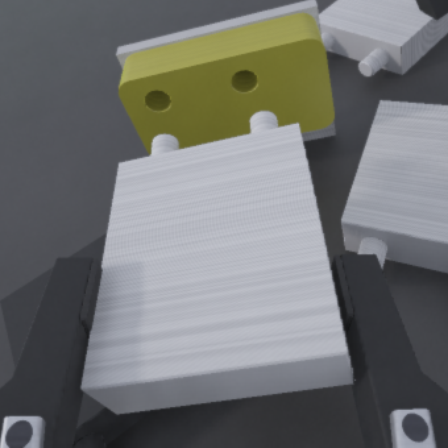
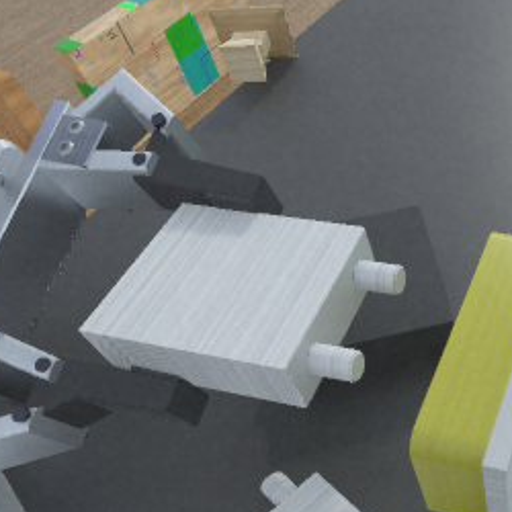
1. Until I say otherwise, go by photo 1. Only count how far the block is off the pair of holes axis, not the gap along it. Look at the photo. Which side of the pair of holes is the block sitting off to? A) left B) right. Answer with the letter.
B
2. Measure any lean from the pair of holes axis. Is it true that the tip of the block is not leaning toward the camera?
No
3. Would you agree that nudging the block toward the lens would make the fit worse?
Yes
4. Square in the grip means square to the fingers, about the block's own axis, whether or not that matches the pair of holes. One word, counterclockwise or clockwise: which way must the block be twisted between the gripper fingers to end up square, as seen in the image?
clockwise
